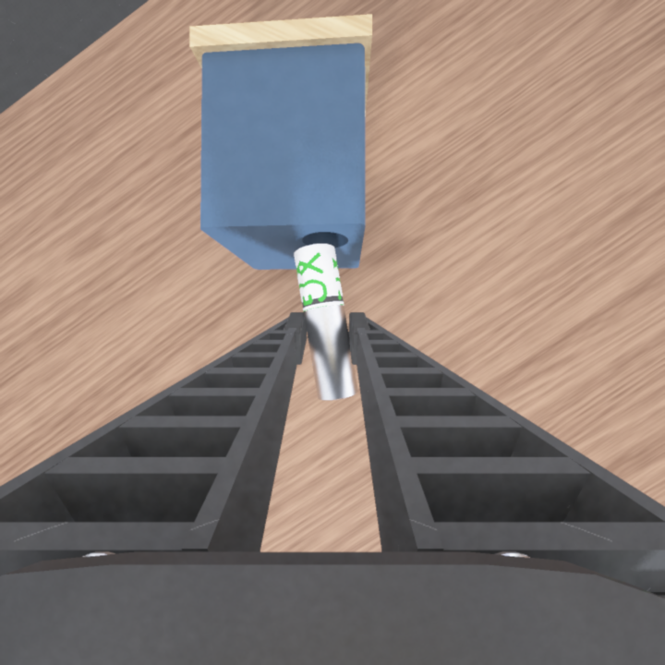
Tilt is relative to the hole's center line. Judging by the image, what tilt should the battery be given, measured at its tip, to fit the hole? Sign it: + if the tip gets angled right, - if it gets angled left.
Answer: 9°
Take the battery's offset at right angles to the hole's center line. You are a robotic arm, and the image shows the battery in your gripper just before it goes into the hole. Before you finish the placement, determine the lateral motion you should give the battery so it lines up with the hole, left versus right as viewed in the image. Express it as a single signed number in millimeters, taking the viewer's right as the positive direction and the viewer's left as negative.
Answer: +4.9 mm
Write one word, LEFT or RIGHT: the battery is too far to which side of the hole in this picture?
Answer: LEFT
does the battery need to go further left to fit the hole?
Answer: no
